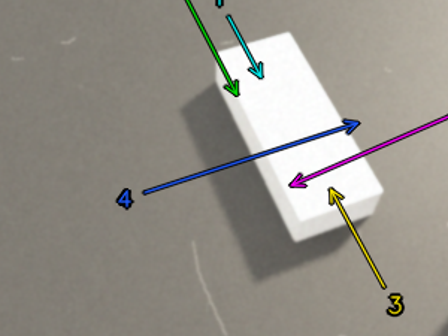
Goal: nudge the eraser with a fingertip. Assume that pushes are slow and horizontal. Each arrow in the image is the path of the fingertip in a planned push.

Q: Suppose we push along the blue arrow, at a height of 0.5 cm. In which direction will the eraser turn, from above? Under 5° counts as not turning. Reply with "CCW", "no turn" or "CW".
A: CCW
